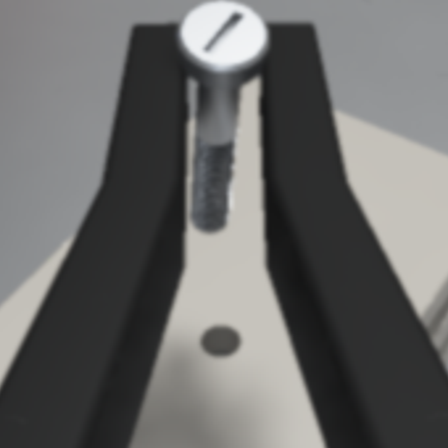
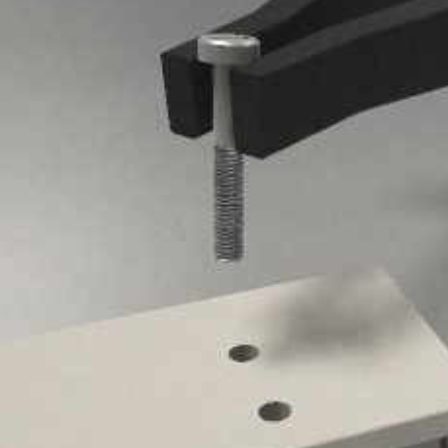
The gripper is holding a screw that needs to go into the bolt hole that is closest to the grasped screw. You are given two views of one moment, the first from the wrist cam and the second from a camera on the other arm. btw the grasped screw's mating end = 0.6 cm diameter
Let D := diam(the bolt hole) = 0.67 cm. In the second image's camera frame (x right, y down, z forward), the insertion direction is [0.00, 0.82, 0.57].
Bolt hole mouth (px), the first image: [220, 341]
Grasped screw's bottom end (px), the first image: [209, 218]
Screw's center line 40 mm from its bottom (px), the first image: [222, 46]
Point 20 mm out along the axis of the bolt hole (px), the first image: [219, 258]
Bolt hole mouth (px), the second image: [243, 353]
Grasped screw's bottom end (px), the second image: [228, 258]
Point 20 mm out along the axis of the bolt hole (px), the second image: [235, 272]
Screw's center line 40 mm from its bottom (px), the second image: [228, 51]
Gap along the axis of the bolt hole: 25.4 mm
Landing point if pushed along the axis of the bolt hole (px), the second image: [239, 362]
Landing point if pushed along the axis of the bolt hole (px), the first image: [211, 325]

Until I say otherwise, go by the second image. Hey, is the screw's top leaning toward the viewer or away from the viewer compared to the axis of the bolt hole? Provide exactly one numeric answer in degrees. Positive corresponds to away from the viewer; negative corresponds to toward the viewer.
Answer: +10.7

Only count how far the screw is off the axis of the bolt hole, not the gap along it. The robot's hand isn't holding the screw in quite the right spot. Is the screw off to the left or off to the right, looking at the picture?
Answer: It's off to the left.

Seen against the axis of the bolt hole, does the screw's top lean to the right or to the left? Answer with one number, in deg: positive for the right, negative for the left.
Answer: +5.7

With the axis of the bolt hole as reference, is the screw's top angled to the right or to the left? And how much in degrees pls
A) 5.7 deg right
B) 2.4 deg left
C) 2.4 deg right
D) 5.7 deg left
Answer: A

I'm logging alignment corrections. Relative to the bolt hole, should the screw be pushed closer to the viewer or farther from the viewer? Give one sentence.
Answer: It should be pushed farther from the viewer.

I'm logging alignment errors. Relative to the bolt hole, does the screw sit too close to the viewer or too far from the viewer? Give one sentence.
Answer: It sits too close to the viewer.

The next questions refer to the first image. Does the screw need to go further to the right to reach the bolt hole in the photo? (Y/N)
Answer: Y

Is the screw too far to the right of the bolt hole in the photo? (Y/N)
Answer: N
